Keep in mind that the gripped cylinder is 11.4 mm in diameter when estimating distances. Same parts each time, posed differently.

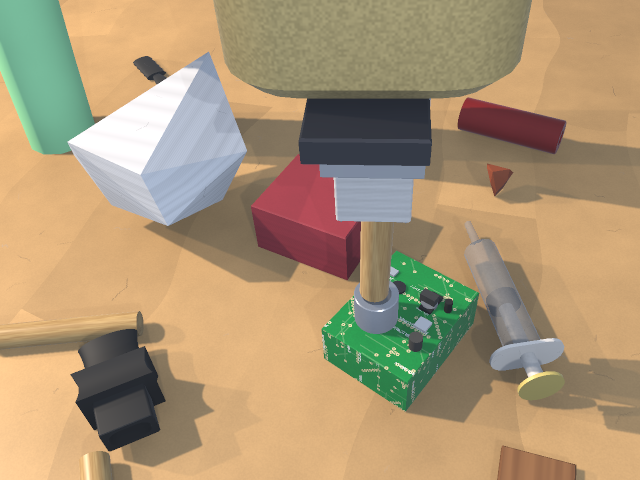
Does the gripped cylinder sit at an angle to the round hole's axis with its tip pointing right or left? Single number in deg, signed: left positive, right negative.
+1
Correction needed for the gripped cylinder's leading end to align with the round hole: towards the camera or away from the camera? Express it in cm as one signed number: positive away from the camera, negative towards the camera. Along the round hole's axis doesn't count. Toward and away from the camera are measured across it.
+0.13
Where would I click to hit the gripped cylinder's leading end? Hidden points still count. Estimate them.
(374, 290)
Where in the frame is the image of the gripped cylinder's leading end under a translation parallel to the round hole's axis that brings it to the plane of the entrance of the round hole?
(374, 295)

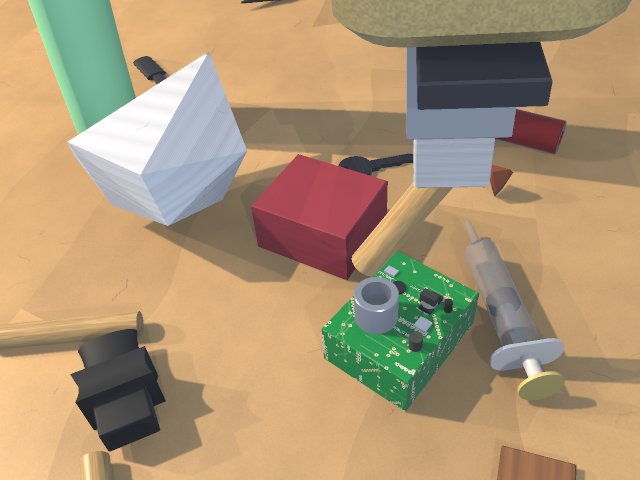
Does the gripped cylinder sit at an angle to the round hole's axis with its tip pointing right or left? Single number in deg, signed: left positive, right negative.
+33
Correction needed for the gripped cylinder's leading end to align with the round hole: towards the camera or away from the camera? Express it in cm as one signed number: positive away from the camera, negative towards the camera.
-0.06
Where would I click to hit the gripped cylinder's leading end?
(364, 264)
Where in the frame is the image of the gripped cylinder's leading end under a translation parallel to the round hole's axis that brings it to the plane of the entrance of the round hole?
(364, 292)

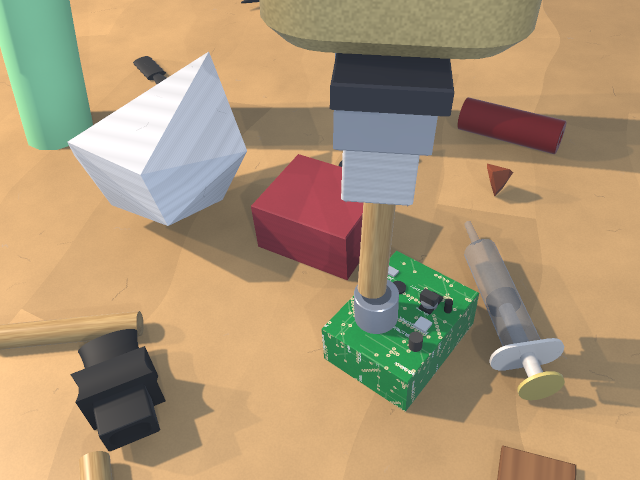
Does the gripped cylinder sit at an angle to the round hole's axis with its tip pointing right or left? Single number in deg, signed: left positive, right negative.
+3
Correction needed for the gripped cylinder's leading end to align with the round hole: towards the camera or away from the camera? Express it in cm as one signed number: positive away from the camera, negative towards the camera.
-0.16
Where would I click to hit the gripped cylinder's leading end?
(371, 288)
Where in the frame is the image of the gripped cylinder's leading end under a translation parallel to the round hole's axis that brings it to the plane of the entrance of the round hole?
(371, 290)

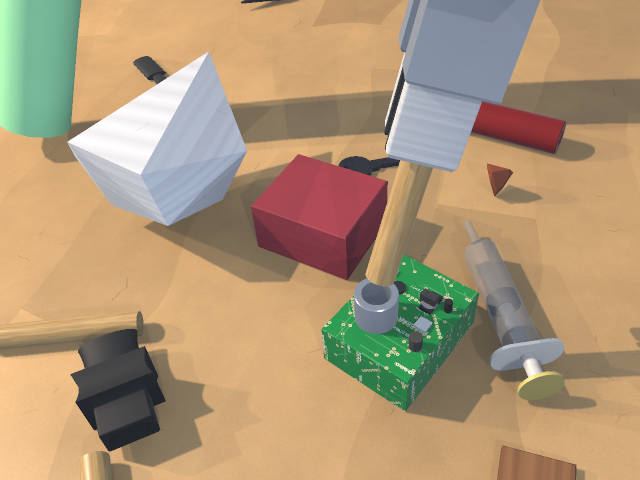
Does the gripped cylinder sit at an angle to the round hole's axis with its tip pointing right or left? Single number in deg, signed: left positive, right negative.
+14
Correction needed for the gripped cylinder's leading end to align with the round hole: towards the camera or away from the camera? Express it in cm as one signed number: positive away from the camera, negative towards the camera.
+0.23
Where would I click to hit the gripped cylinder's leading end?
(380, 277)
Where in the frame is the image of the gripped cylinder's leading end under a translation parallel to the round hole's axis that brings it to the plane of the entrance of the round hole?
(379, 297)

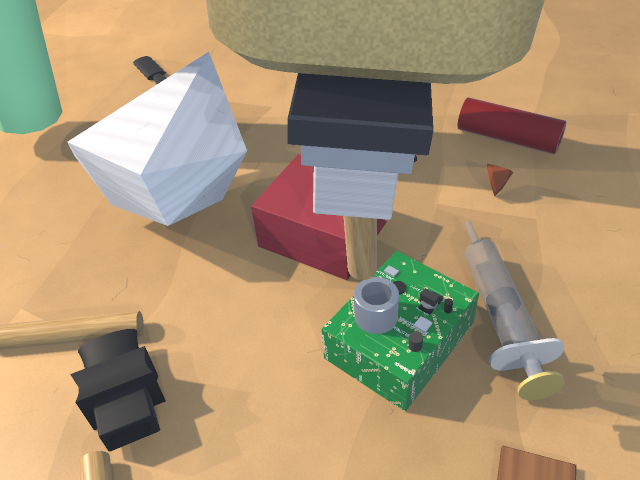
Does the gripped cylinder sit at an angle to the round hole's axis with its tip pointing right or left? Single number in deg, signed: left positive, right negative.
-1
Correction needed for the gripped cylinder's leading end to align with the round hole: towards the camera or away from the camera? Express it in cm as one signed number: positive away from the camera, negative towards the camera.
-0.25
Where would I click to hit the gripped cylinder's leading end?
(362, 267)
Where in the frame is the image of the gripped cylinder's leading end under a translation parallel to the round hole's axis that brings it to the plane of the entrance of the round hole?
(362, 288)

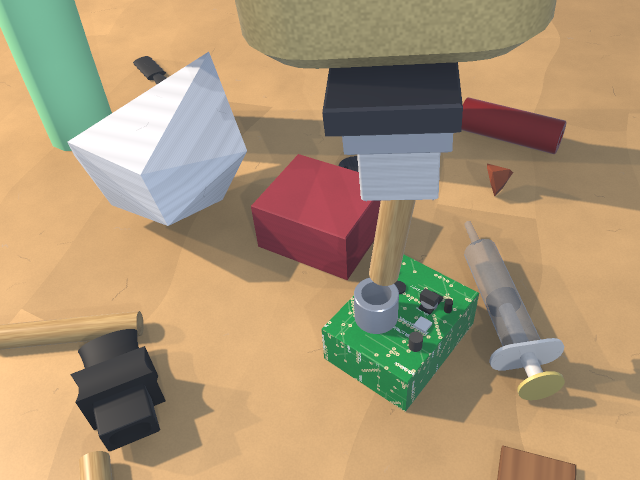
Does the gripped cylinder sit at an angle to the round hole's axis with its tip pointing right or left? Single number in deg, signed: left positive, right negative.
+6
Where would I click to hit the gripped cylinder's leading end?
(383, 274)
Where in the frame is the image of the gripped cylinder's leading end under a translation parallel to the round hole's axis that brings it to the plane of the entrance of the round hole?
(383, 293)

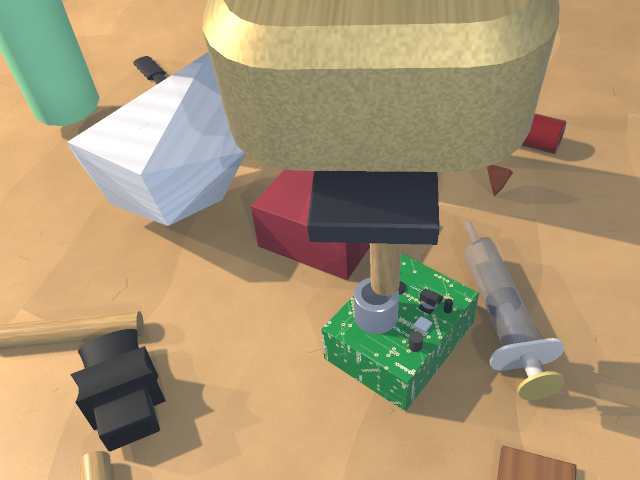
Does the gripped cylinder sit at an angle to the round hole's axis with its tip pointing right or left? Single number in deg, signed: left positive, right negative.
-1
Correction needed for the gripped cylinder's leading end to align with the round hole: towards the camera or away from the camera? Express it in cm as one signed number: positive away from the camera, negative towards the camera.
-0.30
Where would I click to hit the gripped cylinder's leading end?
(385, 283)
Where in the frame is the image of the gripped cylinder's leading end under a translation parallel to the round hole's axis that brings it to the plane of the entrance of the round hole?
(385, 287)

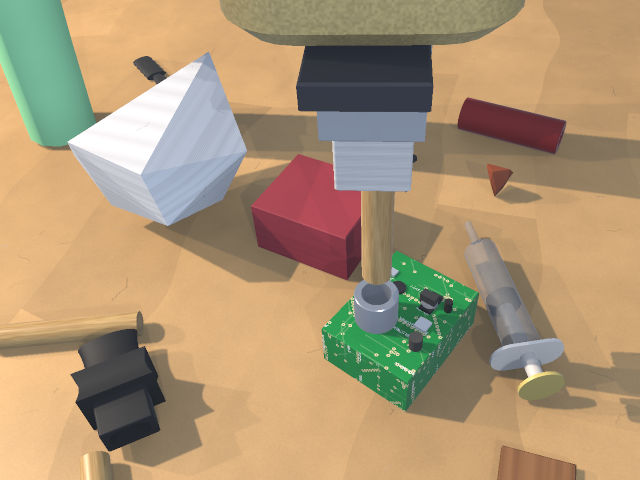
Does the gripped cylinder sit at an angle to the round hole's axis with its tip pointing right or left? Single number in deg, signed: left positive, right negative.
0
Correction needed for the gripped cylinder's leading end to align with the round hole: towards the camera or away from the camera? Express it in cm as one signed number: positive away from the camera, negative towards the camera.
0.00
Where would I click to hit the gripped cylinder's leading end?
(376, 273)
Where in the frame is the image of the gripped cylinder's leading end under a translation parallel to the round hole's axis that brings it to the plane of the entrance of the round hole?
(376, 293)
